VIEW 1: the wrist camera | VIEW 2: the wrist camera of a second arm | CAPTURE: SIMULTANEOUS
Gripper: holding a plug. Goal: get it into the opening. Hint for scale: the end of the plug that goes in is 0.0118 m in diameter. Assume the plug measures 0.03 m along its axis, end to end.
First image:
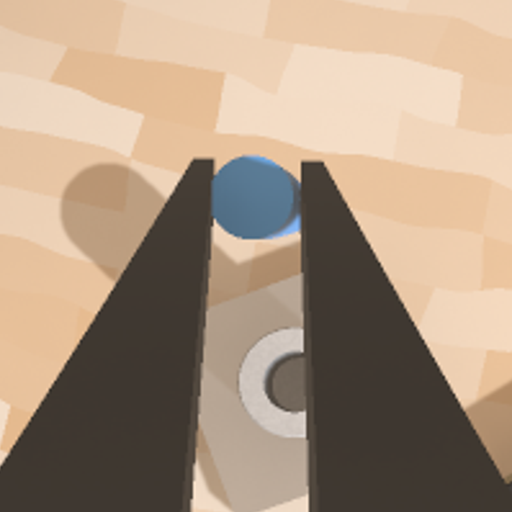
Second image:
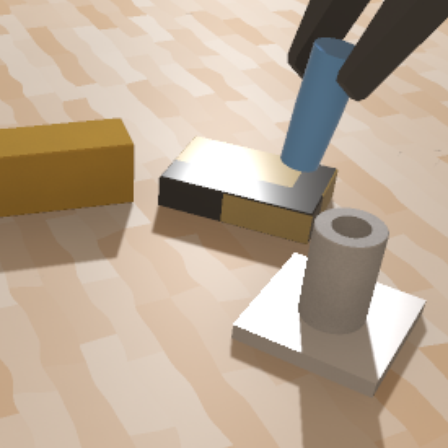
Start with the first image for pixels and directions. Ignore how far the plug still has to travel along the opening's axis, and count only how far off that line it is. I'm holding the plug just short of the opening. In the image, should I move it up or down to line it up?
down
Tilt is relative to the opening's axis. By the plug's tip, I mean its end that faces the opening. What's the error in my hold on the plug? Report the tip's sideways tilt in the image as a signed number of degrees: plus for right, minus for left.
6°
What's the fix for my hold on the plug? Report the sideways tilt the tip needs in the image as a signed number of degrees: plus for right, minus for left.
-6°
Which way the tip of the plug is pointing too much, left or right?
It points too much to the right.
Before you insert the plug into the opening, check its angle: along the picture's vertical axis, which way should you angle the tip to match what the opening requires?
Down
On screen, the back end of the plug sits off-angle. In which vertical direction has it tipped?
Down
